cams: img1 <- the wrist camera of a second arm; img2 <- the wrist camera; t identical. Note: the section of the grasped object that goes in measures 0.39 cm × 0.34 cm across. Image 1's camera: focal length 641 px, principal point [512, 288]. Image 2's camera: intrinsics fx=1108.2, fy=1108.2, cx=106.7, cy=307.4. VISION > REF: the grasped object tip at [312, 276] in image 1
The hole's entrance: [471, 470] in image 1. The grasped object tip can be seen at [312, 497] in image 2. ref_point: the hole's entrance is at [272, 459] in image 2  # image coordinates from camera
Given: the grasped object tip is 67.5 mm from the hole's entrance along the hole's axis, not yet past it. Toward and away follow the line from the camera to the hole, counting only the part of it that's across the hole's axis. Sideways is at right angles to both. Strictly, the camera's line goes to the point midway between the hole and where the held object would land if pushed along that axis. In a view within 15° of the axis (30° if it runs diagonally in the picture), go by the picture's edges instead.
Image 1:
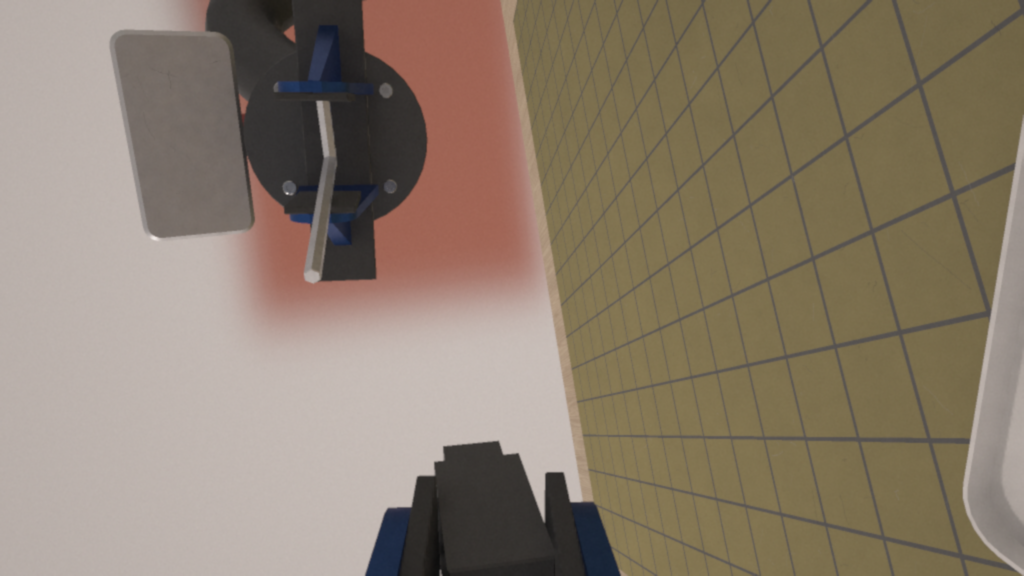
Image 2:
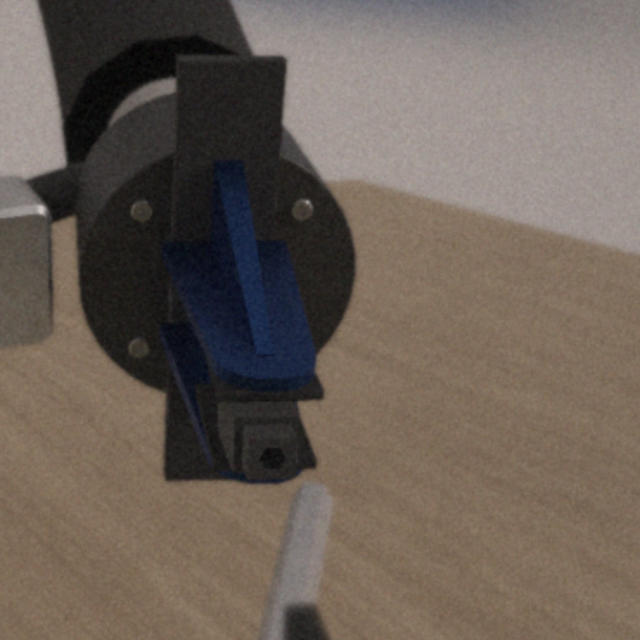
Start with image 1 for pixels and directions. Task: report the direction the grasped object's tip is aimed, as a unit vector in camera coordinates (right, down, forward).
[0.17, 0.56, -0.81]

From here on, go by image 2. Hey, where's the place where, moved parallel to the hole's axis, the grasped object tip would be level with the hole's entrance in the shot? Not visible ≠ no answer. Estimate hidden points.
[218, 302]

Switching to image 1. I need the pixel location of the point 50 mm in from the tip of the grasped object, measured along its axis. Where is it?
[327, 181]

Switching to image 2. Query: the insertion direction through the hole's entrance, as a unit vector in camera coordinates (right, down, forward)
[-0.04, -0.29, 0.96]

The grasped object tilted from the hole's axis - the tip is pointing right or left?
Right

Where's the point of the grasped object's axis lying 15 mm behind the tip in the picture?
[296, 575]

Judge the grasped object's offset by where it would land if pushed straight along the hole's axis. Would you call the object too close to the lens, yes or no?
Yes

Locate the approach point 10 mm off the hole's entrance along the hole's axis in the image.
[284, 486]

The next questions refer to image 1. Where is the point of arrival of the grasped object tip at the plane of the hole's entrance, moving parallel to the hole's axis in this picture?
[249, 422]

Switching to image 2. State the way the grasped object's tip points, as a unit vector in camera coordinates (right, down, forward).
[0.26, -0.28, 0.92]

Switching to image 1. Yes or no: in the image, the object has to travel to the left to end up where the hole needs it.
No

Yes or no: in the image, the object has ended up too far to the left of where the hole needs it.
Yes
